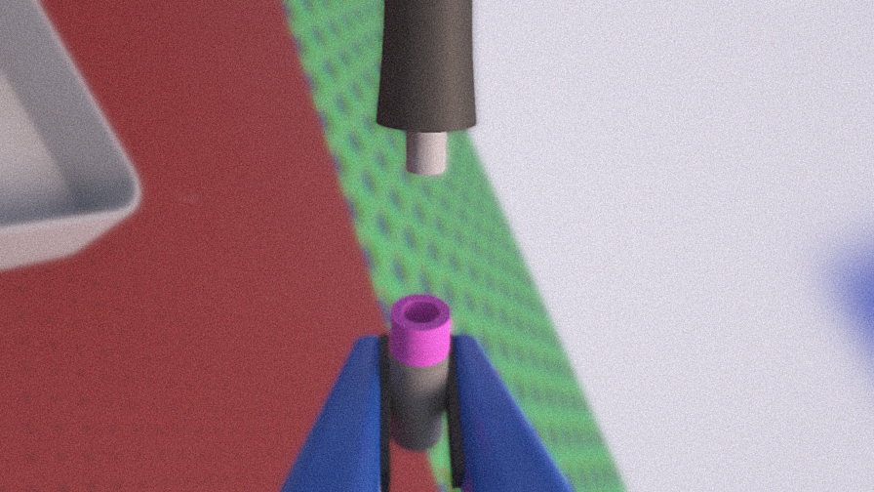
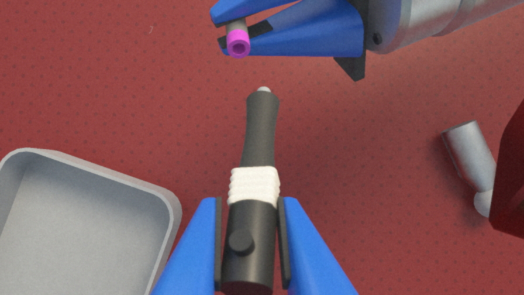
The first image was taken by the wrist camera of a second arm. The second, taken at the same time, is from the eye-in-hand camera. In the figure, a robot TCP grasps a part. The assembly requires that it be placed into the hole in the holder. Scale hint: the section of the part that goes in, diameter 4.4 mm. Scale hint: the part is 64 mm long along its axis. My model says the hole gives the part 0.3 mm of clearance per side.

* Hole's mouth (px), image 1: [420, 311]
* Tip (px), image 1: [425, 170]
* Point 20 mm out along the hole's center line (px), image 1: [426, 176]
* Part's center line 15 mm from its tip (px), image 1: [428, 23]
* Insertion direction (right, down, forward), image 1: [-0.04, 0.85, 0.53]
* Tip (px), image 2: [263, 91]
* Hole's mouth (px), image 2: [239, 49]
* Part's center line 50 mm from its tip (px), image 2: [250, 233]
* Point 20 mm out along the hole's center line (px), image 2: [243, 85]
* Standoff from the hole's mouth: 24 mm
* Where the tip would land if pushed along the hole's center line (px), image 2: [256, 47]
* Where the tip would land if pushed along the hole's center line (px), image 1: [418, 341]
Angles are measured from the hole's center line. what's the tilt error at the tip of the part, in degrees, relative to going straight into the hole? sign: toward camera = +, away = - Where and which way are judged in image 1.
+11°
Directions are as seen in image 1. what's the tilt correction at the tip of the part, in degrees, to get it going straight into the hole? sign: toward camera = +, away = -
-11°
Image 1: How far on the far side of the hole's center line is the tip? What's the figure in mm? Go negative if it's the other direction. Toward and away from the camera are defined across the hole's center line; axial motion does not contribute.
-6
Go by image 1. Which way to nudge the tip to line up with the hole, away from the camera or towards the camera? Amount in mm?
Away, 6 mm
